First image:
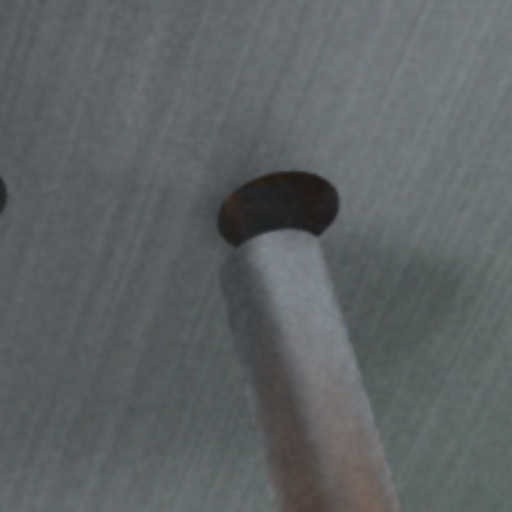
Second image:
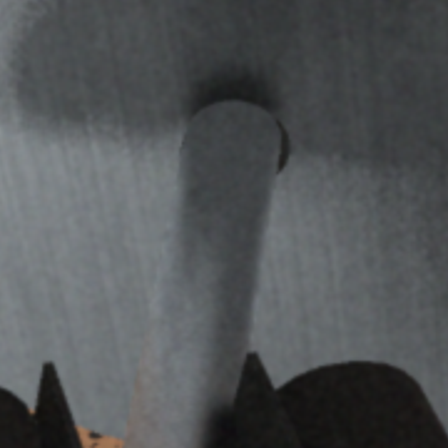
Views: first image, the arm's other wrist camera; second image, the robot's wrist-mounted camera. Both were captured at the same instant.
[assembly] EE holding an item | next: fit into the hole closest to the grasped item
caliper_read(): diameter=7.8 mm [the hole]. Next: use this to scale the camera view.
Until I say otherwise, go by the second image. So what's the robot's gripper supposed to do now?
Swing the item's rear end 6° to the right, pivoting on its tip. Move the item 2.4 mm away from the viewer. Then slide it straight in.
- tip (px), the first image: (269, 259)
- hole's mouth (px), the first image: (279, 212)
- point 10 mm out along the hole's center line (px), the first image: (303, 352)
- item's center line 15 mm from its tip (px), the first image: (330, 484)
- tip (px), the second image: (233, 136)
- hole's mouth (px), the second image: (235, 150)
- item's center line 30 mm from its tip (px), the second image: (186, 405)
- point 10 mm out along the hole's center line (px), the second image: (236, 231)
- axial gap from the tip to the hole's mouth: 1.6 mm
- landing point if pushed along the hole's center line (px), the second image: (233, 123)
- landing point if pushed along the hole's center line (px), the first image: (266, 238)
